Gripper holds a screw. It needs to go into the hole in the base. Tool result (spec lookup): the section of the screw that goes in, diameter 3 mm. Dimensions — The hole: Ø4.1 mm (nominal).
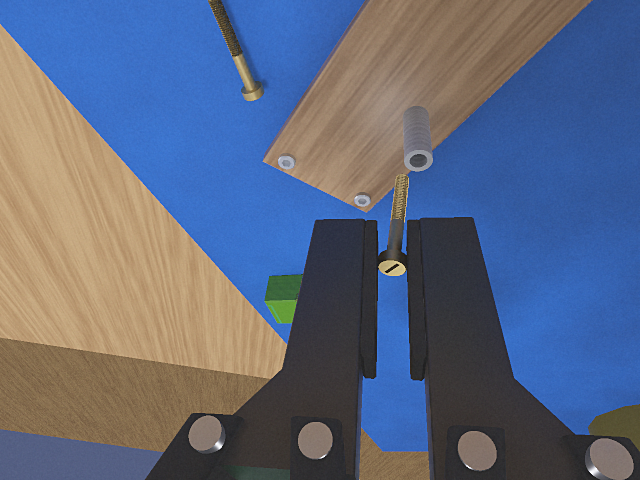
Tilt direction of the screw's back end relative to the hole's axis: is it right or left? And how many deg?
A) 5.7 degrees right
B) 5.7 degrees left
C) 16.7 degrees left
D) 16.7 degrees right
B
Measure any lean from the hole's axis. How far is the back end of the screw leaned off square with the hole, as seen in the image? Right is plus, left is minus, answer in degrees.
-5.7°
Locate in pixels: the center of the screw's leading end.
(402, 178)
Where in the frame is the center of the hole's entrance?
(418, 160)
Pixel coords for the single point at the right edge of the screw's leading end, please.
(409, 178)
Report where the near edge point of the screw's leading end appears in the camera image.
(402, 173)
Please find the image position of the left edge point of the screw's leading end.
(395, 178)
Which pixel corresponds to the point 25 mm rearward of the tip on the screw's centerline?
(392, 267)
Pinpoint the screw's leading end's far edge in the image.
(402, 183)
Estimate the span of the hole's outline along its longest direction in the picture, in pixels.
18 px
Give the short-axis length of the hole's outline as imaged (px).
13 px
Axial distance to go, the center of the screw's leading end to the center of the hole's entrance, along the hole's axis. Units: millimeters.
5.5 mm
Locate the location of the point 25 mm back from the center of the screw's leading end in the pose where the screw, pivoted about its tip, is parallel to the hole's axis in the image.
(405, 268)
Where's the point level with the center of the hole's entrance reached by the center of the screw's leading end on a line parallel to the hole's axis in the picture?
(402, 161)
